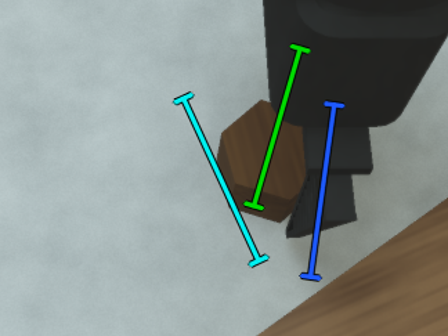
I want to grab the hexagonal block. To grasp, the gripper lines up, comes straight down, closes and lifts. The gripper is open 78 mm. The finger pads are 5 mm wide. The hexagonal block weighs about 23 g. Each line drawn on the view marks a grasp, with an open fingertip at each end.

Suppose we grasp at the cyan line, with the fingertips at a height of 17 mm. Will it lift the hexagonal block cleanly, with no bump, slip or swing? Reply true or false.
false
